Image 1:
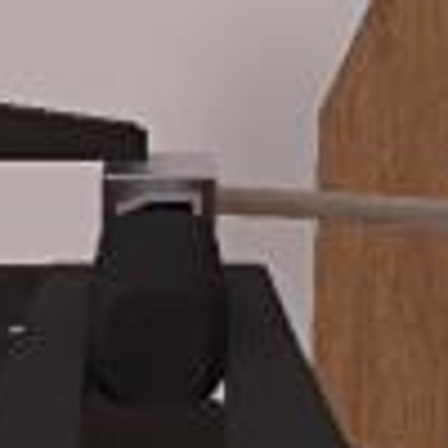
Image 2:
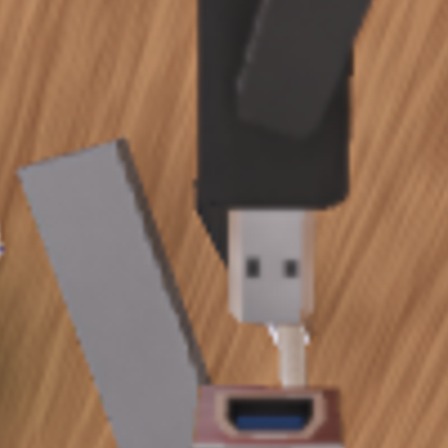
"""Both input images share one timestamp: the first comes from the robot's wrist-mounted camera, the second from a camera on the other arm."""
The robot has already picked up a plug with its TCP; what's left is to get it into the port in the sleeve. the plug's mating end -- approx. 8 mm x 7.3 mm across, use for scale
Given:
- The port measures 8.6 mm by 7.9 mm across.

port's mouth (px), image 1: (158, 236)
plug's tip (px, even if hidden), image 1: (158, 253)
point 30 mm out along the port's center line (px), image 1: (157, 287)
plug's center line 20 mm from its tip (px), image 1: (157, 289)
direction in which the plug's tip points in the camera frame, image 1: [-0.04, -0.03, 1.00]
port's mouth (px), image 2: (269, 414)
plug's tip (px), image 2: (271, 310)
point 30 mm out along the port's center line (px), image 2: (274, 117)
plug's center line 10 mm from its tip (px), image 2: (272, 210)
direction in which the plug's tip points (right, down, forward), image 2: [-0.03, 0.92, 0.38]
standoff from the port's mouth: 11 mm
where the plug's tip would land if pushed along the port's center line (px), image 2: (269, 414)
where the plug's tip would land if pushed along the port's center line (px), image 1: (158, 236)
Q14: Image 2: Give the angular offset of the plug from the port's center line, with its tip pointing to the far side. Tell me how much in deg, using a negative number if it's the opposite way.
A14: 0
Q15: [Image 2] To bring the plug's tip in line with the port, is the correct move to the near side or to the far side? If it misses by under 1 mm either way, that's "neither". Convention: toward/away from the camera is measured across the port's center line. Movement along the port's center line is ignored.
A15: neither
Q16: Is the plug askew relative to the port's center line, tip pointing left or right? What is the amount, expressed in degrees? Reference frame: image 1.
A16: 0 deg
